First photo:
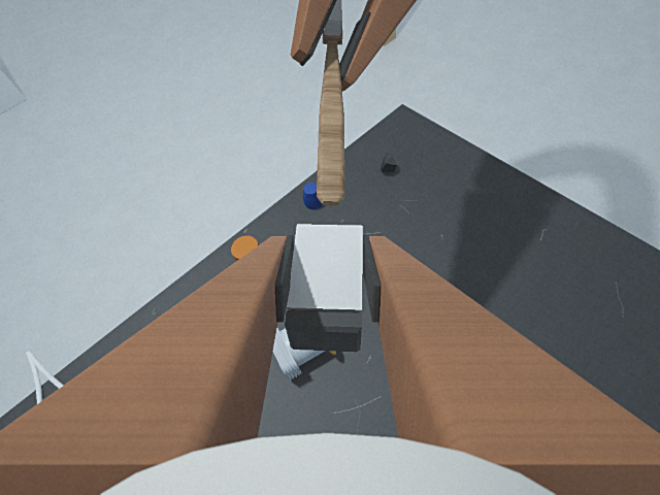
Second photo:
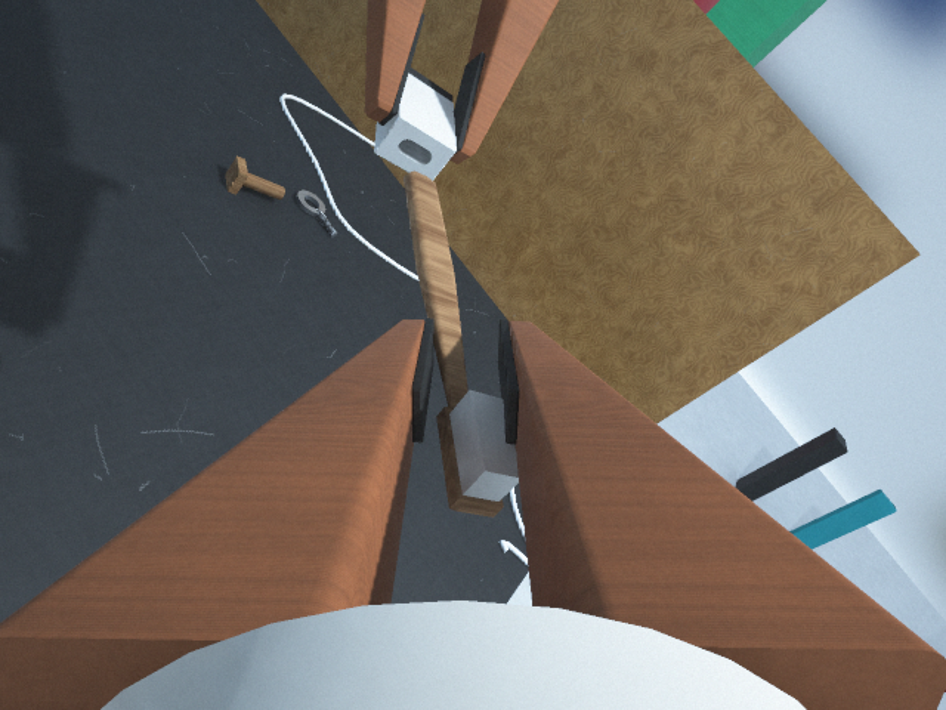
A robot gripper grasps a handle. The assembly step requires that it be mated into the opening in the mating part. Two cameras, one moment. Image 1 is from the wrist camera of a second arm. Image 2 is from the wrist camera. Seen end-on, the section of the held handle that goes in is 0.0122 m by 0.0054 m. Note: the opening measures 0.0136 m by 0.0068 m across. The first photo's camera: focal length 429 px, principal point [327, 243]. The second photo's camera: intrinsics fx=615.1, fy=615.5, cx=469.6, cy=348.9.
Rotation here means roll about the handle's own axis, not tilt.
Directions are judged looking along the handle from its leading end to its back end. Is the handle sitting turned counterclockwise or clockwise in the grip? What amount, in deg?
30° counterclockwise
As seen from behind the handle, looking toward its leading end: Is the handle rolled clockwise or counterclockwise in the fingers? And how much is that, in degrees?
30° clockwise
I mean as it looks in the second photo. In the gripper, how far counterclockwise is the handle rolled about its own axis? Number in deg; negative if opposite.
-30
